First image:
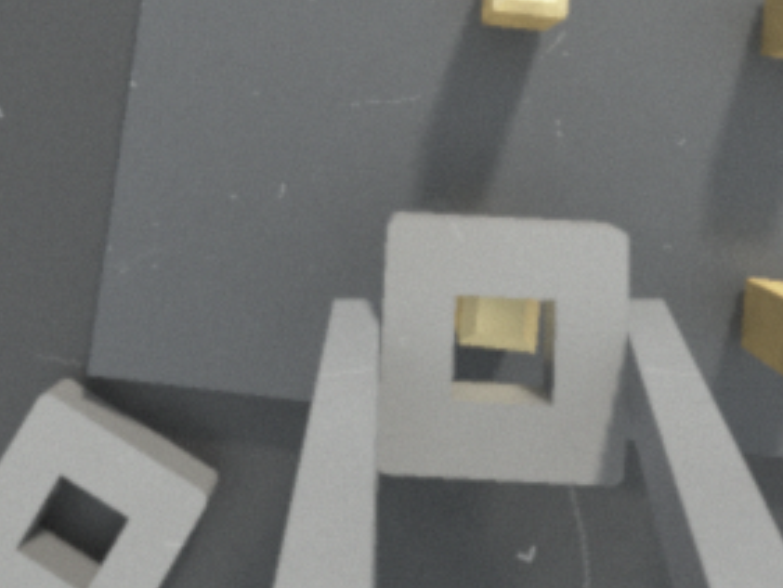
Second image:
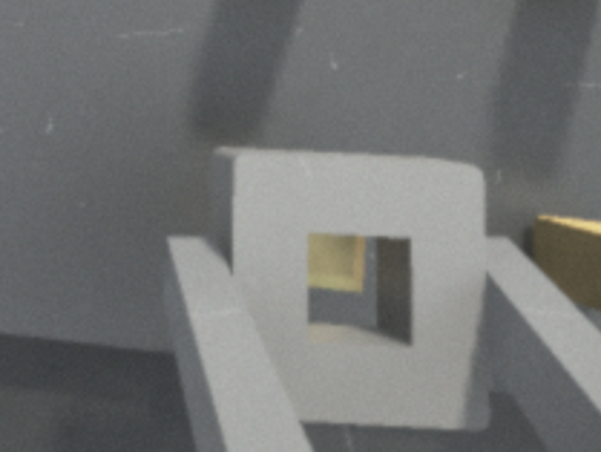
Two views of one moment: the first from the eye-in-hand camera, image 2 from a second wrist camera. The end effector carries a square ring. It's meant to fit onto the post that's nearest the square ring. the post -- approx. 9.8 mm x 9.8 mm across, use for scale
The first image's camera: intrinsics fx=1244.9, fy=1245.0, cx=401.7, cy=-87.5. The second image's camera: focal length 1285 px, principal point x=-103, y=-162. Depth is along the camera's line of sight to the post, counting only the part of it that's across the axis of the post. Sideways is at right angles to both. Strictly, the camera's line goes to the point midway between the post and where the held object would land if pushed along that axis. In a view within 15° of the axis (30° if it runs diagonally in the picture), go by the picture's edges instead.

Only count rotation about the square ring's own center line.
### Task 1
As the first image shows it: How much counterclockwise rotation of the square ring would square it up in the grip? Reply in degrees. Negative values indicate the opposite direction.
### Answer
3
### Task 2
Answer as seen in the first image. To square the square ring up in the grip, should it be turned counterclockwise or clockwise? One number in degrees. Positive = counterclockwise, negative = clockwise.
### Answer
3
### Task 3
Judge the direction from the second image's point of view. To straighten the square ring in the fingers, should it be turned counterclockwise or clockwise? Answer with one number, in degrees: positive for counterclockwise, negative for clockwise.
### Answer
3
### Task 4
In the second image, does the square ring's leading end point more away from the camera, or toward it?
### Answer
away
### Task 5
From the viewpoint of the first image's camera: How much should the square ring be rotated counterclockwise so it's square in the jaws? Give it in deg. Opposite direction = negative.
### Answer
3
